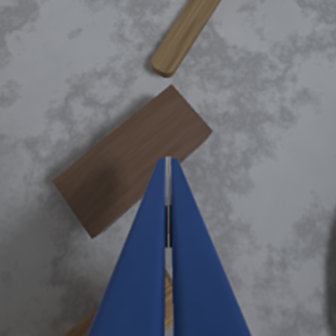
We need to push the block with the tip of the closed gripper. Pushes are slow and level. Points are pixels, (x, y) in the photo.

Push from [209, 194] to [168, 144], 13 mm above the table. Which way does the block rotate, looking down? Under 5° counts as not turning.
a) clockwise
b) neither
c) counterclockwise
c

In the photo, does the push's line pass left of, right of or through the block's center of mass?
Right of it

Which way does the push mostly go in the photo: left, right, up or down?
up
